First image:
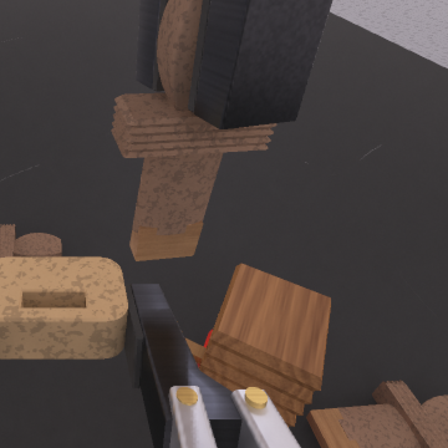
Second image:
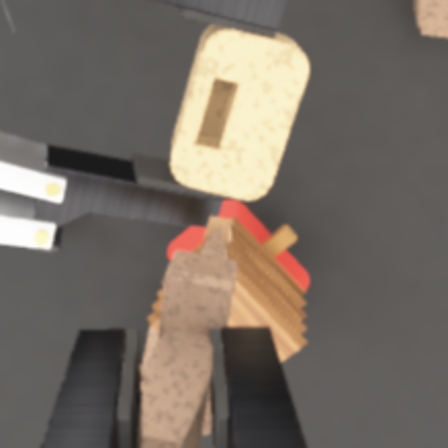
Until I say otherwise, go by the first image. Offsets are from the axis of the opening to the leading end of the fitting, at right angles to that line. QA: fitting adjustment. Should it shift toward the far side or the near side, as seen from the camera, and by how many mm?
Near side, 13.5 mm
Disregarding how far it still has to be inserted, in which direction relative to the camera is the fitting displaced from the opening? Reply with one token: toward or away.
away
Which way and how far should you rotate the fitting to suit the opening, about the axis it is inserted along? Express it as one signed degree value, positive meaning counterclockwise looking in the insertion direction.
-8°
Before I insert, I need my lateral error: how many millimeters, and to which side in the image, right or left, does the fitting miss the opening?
31.7 mm, right
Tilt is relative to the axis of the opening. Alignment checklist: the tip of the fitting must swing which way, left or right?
right
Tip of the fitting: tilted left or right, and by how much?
Left by 3°
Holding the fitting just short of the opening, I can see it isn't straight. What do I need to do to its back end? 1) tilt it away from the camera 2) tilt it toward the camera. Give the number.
1
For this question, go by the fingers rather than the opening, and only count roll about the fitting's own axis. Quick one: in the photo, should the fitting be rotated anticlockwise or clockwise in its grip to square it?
It should be rotated anticlockwise in its grip.
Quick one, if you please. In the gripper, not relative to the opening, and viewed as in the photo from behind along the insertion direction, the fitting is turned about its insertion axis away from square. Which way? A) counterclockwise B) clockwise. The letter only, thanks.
B
